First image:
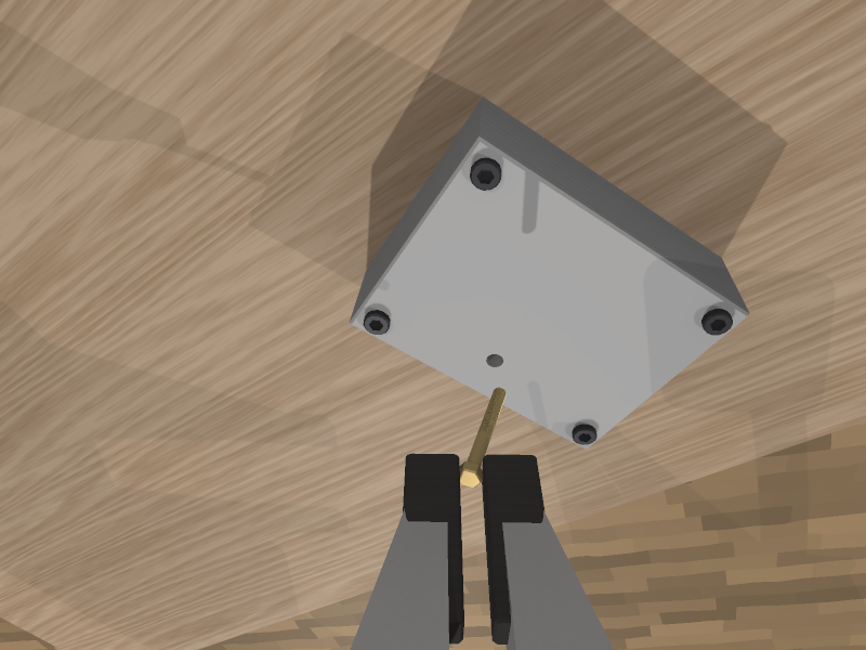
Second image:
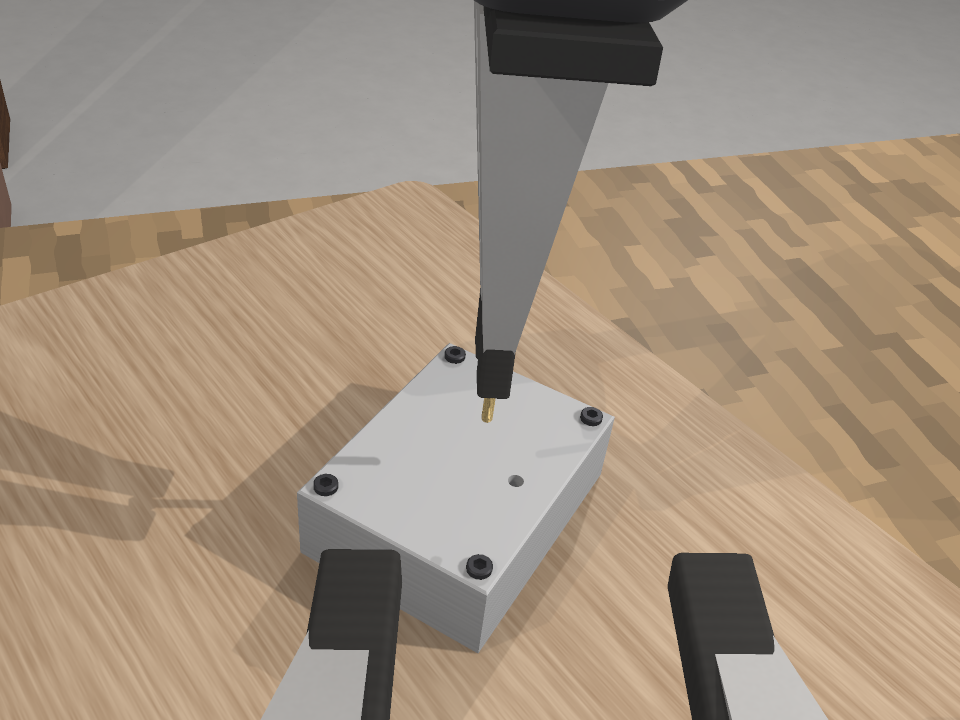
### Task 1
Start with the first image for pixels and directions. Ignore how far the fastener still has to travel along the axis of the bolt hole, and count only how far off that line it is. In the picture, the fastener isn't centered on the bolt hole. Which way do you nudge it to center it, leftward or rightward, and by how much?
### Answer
Leftward, 1.4 mm

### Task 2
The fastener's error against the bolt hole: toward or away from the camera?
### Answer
Toward

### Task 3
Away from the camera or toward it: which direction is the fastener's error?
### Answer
Toward the camera.

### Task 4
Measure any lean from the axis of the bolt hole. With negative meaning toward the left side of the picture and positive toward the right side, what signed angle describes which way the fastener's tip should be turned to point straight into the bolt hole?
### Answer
-13°

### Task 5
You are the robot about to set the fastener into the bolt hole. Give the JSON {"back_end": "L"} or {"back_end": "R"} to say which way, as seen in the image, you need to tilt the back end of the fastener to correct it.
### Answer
{"back_end": "R"}
